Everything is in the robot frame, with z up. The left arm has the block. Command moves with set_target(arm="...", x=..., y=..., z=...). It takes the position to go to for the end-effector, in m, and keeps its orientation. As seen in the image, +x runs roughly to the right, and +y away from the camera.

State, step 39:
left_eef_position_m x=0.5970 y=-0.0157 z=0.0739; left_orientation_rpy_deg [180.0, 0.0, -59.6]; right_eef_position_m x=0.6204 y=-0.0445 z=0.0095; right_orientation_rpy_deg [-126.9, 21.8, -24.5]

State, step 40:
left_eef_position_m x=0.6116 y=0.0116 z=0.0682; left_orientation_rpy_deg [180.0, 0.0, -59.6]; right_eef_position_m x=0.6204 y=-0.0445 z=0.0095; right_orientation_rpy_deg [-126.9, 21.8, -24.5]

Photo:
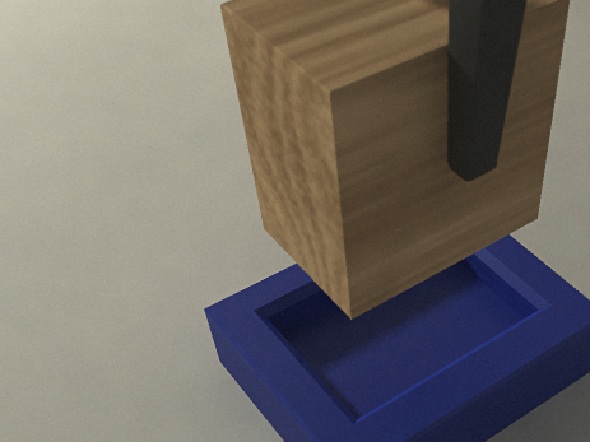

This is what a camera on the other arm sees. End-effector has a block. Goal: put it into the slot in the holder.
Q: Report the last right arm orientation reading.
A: [-126.9, 21.8, -24.5]
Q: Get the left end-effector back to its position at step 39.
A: set_target(arm="left", x=0.5970, y=-0.0157, z=0.0739)
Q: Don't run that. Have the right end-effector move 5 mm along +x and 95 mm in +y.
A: set_target(arm="right", x=0.6254, y=0.0505, z=0.0095)
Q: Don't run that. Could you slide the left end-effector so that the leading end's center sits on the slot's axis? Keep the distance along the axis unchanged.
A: set_target(arm="left", x=0.6116, y=0.0116, z=0.0682)
